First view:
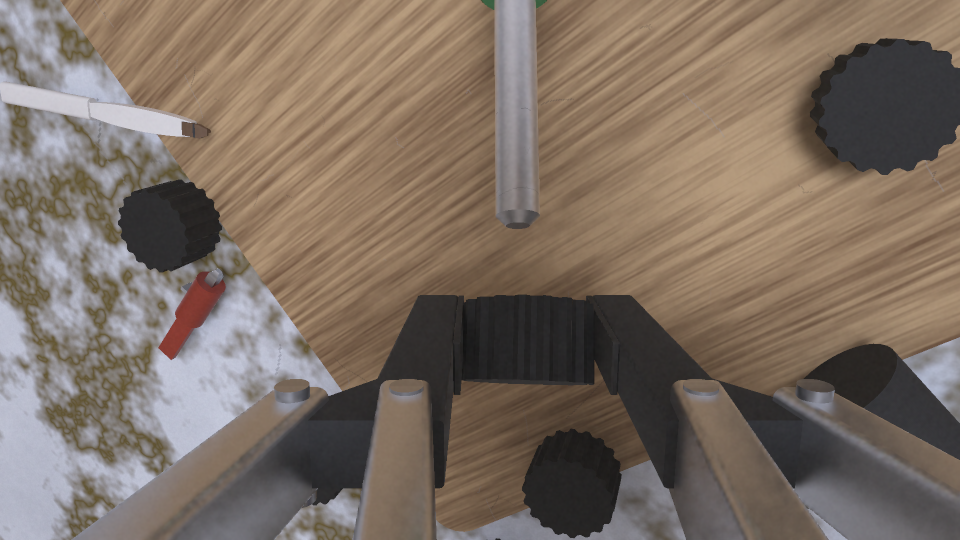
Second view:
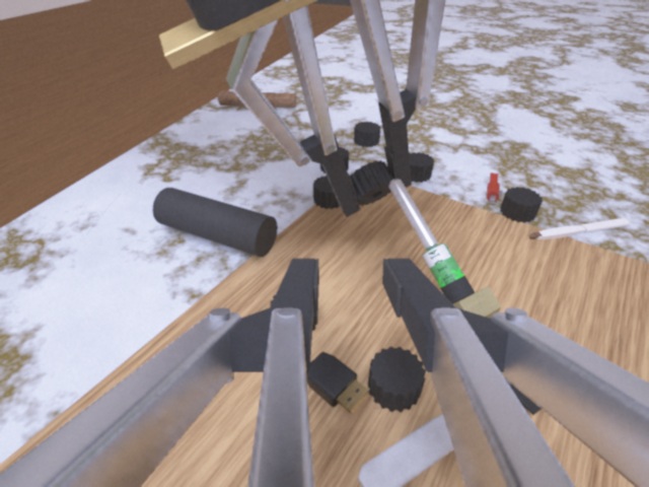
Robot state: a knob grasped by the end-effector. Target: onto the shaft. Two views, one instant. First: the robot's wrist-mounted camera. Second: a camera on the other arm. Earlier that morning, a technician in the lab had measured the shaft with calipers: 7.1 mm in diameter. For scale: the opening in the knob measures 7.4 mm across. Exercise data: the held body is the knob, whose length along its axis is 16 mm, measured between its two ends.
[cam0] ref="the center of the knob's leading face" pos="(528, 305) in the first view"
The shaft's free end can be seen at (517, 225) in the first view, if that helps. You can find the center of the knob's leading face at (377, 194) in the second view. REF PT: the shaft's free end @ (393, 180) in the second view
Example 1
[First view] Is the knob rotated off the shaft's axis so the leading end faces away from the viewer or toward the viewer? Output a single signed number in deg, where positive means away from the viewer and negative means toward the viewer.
-1

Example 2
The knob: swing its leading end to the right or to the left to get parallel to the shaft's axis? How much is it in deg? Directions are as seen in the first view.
2 deg left

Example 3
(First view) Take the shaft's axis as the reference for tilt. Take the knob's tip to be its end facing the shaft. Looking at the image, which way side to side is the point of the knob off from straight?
Right

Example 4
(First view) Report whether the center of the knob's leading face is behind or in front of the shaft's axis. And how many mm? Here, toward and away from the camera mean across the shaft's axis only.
33.2 mm behind
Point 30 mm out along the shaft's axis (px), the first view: (520, 418)
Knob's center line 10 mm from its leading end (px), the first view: (527, 354)
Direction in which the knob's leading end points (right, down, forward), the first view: [0.03, -0.98, 0.20]
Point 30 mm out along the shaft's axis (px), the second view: (366, 135)
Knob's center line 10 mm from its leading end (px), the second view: (369, 180)
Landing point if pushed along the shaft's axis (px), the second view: (382, 204)
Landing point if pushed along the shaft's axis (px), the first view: (527, 269)
